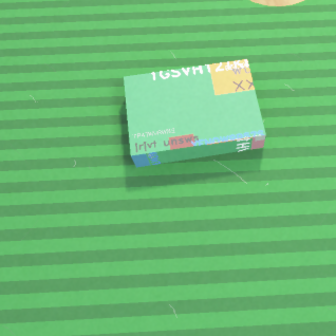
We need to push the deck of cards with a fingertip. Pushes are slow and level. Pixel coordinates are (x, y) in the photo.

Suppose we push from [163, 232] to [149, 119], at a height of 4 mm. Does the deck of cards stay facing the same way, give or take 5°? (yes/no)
no
